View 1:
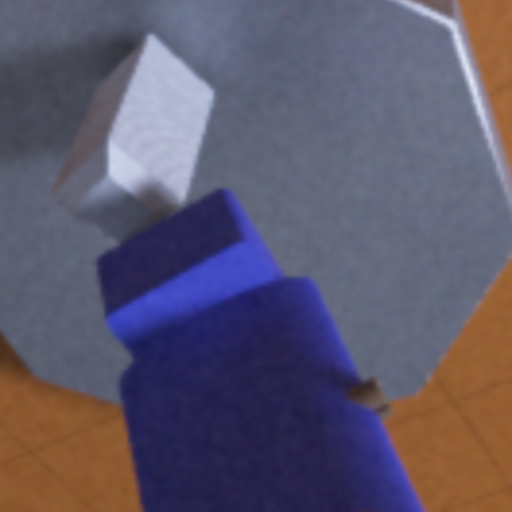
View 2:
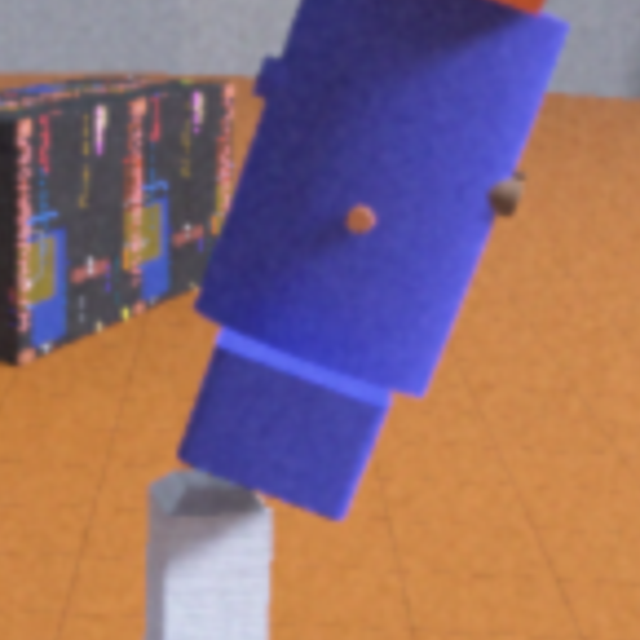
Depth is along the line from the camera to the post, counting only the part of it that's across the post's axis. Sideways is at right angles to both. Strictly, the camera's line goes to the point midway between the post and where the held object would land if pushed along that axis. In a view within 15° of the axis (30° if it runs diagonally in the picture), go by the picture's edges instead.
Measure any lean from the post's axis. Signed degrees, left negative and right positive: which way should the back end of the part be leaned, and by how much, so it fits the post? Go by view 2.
-17.2°
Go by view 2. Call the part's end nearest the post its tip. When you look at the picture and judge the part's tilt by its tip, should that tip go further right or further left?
The tip should go further right.
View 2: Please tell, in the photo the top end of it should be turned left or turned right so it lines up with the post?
left
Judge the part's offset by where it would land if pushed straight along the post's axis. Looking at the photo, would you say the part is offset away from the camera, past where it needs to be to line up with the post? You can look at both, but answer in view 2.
No
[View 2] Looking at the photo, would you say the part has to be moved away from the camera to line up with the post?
Yes
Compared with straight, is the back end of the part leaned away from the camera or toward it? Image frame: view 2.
Toward the camera
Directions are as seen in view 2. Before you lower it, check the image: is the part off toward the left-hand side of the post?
No
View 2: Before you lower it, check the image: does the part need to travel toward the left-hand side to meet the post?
Yes
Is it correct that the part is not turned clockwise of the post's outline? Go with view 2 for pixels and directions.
No
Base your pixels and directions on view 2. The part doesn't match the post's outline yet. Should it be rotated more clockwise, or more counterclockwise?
It should be rotated more counterclockwise.
